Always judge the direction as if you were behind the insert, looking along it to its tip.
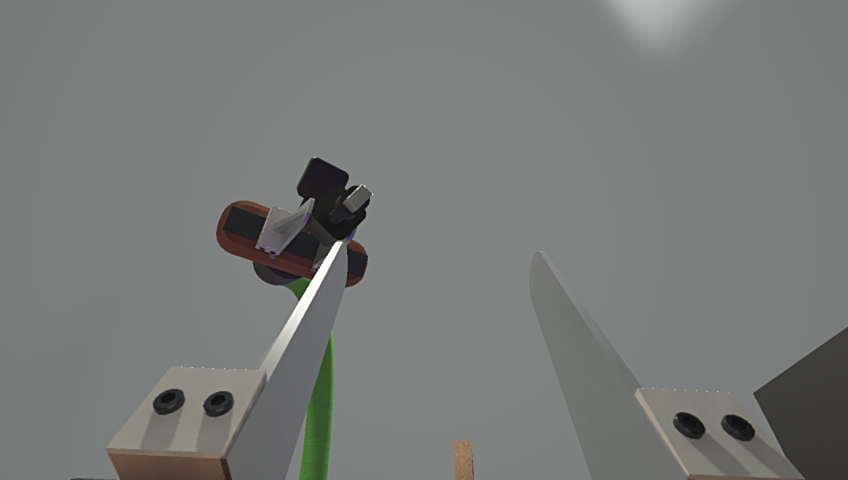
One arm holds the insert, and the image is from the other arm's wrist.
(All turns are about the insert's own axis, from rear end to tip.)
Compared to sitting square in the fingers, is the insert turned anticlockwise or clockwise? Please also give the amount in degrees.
25.7 degrees anticlockwise
